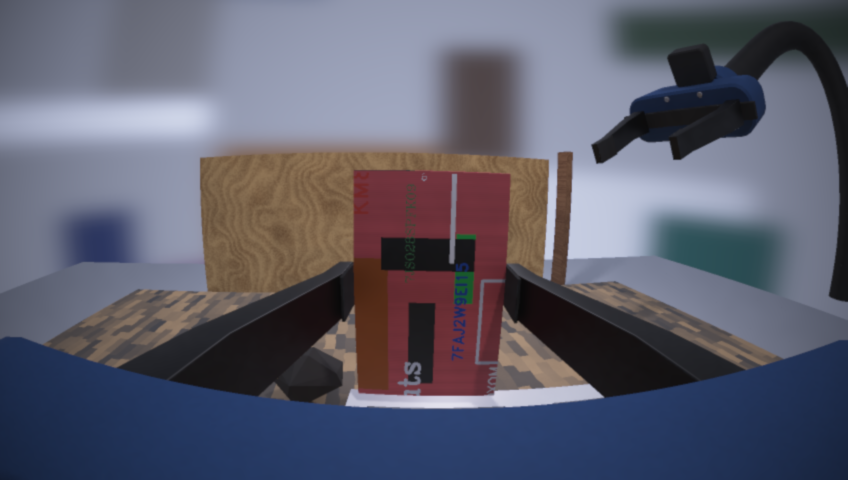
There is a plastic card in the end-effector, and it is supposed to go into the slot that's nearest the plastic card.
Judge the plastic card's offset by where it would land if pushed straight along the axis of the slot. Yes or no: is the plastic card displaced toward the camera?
No
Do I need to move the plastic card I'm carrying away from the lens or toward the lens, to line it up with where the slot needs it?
I need to move it toward the lens.
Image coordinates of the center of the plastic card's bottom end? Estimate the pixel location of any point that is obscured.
[426, 395]
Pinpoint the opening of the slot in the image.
[436, 409]
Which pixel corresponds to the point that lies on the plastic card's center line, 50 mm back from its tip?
[429, 274]
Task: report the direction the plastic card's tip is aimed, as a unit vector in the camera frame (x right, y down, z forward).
[-0.02, 0.99, 0.16]
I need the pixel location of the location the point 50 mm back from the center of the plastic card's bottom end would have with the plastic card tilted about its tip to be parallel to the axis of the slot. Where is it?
[429, 274]
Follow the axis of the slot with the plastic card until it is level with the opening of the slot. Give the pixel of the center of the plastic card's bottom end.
[426, 404]
